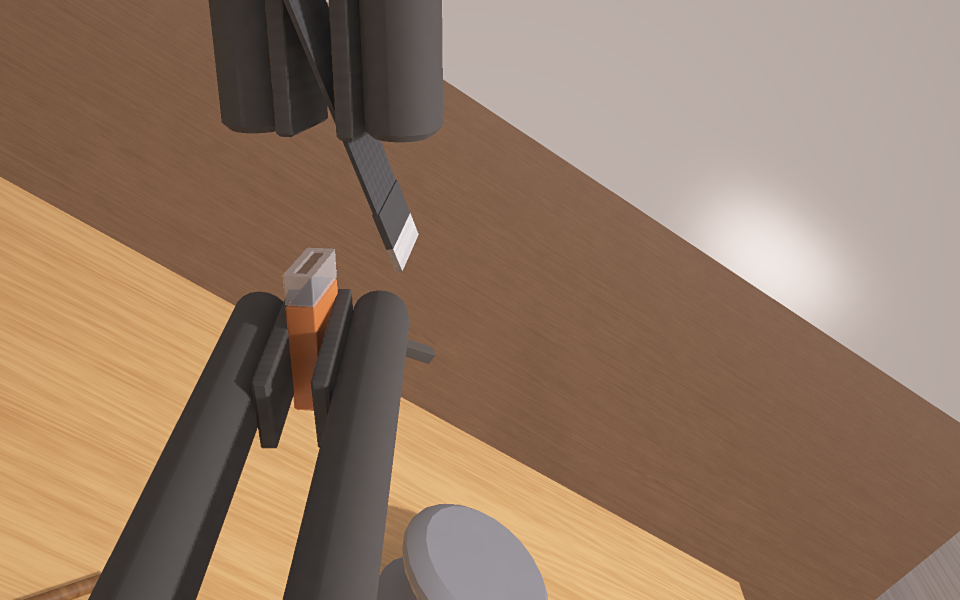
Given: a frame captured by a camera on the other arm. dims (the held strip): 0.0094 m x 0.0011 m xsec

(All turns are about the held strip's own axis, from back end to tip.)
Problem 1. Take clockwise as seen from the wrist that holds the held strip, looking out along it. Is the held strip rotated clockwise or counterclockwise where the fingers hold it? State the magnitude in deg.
Counterclockwise, 2°
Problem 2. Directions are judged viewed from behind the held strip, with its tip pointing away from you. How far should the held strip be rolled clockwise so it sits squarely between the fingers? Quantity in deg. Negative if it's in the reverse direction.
2
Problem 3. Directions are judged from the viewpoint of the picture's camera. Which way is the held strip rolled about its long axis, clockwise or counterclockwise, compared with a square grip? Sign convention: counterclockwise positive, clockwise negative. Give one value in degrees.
2
